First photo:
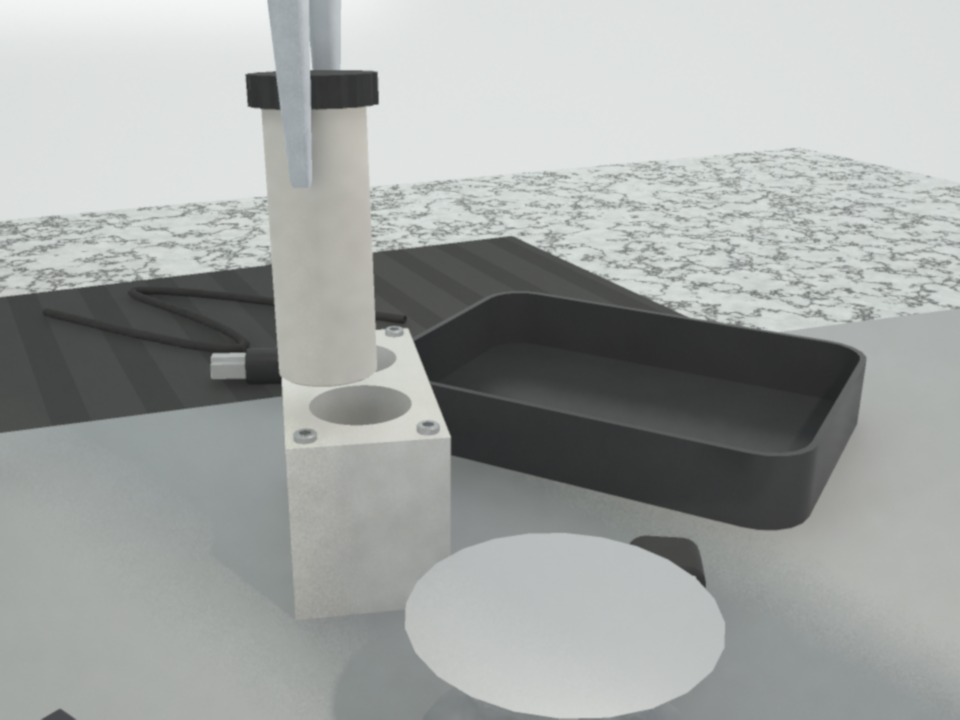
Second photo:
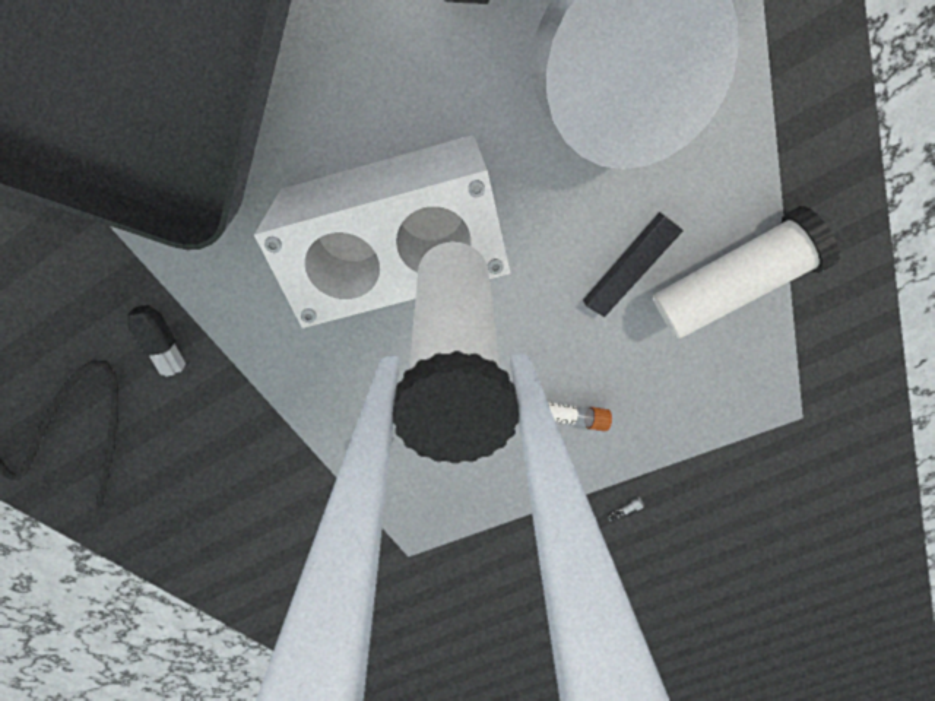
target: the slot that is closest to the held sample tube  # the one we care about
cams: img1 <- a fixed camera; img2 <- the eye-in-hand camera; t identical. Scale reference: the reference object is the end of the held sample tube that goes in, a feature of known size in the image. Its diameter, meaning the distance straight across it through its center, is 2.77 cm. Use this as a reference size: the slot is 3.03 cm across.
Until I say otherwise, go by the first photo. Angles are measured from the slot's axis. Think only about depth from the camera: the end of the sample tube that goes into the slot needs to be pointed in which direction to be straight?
Away from the camera
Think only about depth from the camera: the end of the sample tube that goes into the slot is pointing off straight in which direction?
Toward the camera
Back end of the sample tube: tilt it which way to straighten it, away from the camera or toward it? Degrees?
Toward the camera, 3°
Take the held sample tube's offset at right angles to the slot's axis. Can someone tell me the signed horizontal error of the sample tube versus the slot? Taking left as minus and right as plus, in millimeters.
-9 mm
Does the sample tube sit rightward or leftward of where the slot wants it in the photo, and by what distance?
Leftward, 9 mm
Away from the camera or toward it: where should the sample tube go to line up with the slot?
Away from it
